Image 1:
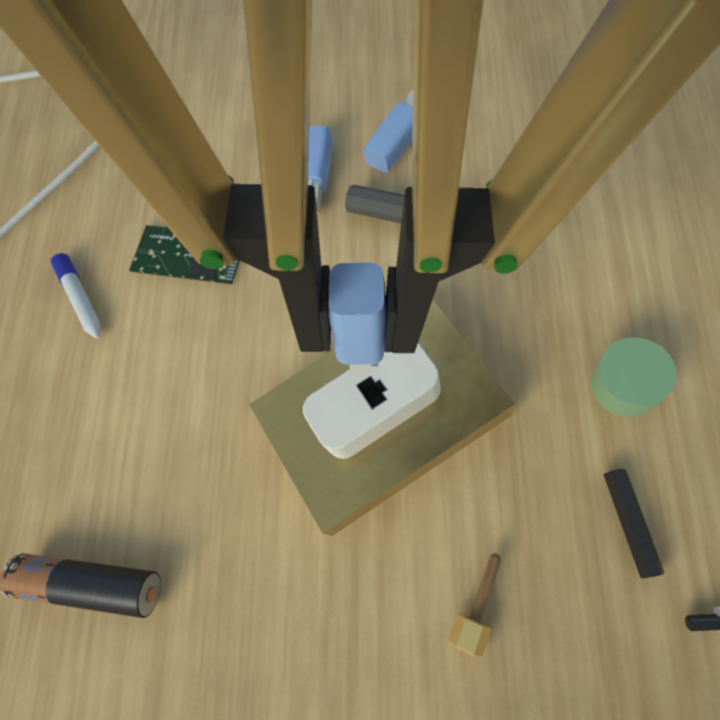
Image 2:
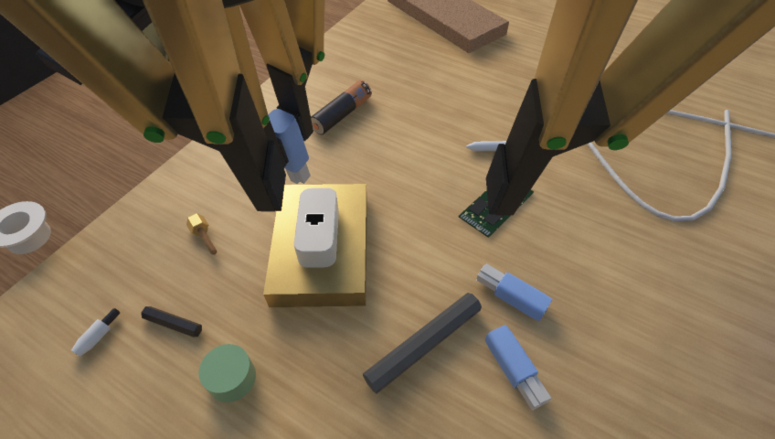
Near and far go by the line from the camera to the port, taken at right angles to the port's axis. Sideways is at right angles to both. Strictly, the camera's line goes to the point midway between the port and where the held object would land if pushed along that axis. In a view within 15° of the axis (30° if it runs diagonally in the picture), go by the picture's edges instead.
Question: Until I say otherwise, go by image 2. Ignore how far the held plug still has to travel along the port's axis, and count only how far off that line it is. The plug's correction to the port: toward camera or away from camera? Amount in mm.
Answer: Away from camera, 0.7 mm.
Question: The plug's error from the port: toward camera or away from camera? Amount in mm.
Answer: Toward camera, 0.7 mm.
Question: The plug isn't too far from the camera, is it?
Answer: No, it isn't.
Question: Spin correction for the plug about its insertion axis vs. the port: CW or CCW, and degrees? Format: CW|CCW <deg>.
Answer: CCW 32
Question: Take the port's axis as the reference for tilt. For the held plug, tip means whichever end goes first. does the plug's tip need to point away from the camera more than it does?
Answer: no
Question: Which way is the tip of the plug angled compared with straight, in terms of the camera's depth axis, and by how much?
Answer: Away from the camera, 6°
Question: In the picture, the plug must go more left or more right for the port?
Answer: More right
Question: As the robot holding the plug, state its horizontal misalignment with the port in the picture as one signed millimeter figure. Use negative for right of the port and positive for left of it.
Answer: +3.8 mm
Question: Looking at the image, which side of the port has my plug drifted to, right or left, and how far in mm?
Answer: Left, 3.8 mm
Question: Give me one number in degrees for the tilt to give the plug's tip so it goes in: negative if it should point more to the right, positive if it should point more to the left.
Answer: +5°
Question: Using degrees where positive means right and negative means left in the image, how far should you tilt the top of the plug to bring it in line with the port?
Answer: 5°
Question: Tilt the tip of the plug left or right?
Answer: Left
